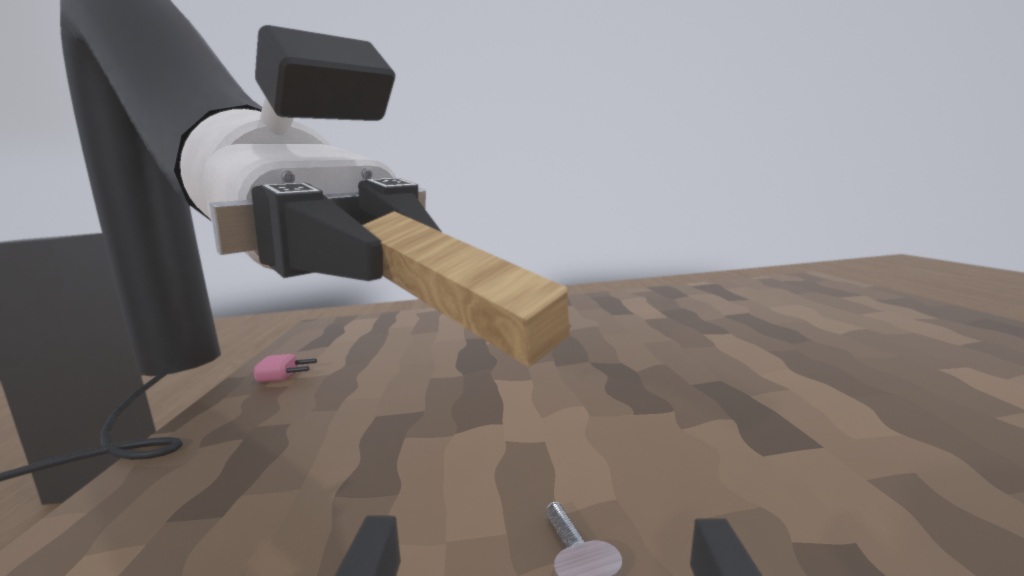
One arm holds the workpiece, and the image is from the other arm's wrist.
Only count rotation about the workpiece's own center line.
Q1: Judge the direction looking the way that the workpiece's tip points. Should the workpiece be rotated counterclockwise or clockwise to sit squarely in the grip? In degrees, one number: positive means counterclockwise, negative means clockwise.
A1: 17
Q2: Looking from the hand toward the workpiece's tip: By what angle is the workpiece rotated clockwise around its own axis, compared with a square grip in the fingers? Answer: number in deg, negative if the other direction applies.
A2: 17
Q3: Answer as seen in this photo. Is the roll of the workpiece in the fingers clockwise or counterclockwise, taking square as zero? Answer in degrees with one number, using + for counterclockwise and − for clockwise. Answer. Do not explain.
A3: 17
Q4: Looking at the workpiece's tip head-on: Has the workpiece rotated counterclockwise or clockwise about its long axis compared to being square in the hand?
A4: Counterclockwise
